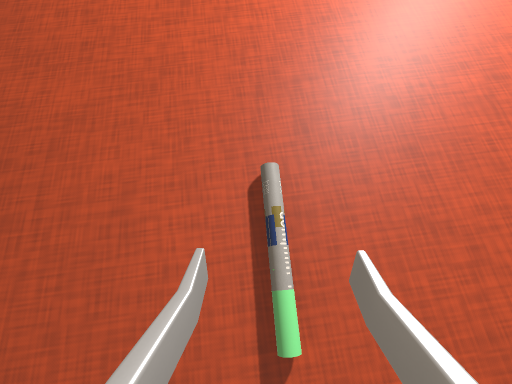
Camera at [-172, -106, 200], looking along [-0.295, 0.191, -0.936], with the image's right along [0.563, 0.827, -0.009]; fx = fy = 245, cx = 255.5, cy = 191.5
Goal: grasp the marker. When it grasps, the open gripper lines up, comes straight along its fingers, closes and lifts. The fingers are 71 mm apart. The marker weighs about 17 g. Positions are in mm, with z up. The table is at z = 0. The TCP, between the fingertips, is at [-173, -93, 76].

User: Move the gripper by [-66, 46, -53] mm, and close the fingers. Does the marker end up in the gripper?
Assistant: No

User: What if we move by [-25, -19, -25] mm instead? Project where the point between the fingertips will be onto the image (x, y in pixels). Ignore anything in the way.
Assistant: [224, 251]

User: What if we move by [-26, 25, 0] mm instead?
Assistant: [288, 197]

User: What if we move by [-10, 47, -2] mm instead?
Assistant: [338, 198]

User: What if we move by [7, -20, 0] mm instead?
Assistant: [253, 304]

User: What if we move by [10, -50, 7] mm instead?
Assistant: [196, 357]

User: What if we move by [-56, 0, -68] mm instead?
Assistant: [231, 212]

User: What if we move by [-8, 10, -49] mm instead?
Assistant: [278, 252]

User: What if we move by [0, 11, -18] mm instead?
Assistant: [292, 256]
